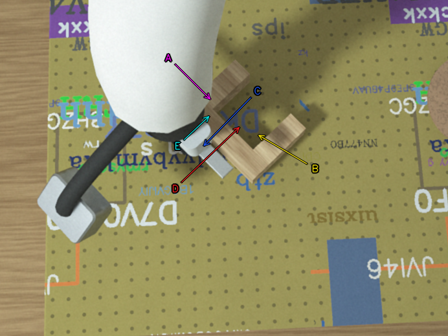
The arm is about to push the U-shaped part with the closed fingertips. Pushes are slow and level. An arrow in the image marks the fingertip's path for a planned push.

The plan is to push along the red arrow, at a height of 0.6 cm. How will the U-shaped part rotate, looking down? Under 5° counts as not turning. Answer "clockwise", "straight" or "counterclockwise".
straight
